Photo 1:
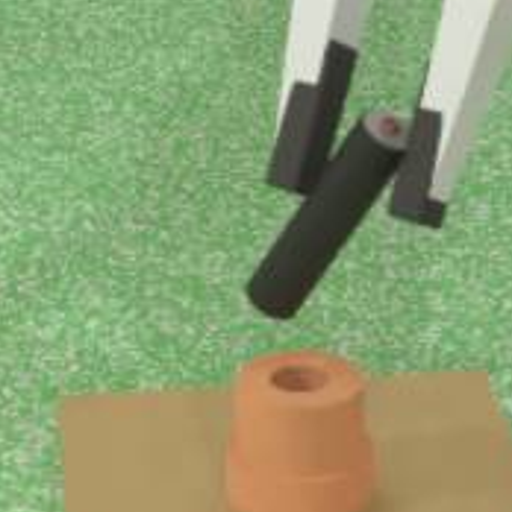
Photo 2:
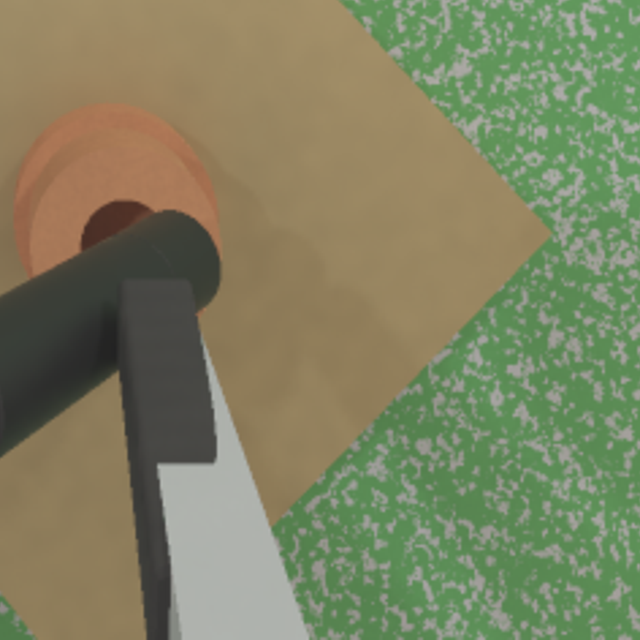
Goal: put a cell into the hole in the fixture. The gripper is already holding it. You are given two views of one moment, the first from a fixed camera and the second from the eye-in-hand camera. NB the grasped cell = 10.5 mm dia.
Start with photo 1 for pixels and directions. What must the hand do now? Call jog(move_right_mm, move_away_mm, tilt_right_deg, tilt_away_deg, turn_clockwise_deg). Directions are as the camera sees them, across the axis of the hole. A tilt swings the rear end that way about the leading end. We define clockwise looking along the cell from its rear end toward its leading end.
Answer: jog(5.1, -0.4, -27, 18, 0)
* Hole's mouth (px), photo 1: (299, 378)
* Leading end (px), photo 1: (270, 299)
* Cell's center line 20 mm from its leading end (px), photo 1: (322, 224)
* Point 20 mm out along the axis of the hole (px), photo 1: (299, 279)
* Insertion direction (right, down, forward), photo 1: [0.02, 0.91, 0.42]
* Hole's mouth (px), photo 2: (125, 248)
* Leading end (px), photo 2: (178, 260)
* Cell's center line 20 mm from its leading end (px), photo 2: (90, 315)
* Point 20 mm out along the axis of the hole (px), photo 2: (142, 297)
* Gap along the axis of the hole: 15.8 mm
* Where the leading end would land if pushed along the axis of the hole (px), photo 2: (161, 225)
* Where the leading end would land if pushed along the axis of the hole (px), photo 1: (271, 377)
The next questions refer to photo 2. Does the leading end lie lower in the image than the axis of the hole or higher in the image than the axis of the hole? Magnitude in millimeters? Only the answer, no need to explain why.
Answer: Higher, 2.6 mm
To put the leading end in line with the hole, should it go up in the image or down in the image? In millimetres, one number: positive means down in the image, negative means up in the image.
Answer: 2.6
